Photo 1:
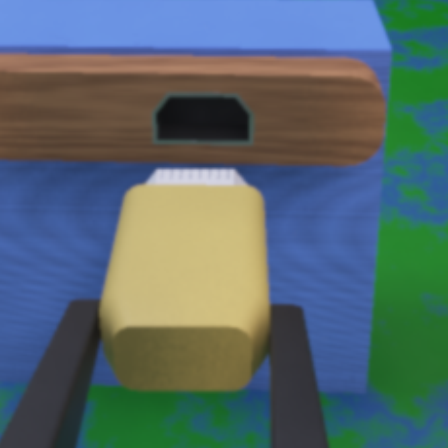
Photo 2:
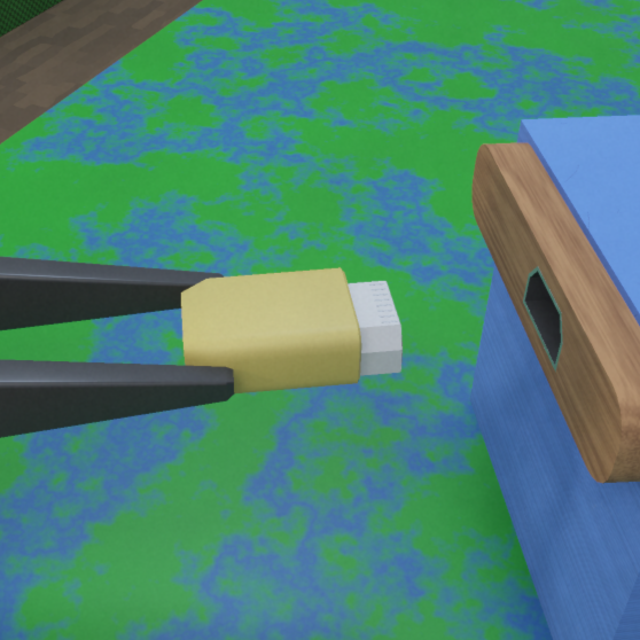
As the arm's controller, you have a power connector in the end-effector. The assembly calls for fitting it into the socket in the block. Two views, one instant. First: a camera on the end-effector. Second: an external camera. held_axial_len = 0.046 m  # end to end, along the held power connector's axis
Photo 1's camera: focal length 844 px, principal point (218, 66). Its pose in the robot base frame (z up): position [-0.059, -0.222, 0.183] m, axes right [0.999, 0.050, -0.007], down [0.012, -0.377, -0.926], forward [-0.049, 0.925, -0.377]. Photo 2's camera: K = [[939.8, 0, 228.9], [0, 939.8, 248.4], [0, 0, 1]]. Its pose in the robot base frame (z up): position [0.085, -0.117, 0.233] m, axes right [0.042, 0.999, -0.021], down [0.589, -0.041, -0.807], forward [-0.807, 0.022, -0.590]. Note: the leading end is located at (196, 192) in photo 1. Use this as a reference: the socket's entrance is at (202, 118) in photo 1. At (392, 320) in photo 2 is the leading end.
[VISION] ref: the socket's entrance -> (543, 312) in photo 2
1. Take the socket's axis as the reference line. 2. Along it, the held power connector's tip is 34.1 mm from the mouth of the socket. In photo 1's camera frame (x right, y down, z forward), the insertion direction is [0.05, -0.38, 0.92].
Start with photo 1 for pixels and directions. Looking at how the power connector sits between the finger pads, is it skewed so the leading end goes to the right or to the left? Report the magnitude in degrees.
left, 2°
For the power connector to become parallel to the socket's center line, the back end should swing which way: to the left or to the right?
left
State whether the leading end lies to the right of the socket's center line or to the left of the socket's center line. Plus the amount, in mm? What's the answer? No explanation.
right, 0.9 mm
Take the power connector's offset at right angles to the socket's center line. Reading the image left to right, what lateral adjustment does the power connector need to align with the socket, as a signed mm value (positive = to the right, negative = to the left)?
-0.9 mm
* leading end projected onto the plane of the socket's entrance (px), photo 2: (545, 314)
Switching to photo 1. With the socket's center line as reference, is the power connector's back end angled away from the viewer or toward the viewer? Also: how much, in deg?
away, 1°
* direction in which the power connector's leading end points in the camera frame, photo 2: [1.00, -0.08, 0.03]
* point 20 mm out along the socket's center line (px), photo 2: (454, 316)
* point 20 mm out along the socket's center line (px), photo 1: (196, 159)
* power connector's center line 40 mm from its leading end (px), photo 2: (211, 335)
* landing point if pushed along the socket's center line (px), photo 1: (207, 117)
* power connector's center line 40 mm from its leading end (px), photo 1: (184, 331)
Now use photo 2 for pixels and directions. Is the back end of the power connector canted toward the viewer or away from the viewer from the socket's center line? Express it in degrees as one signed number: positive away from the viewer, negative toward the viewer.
0
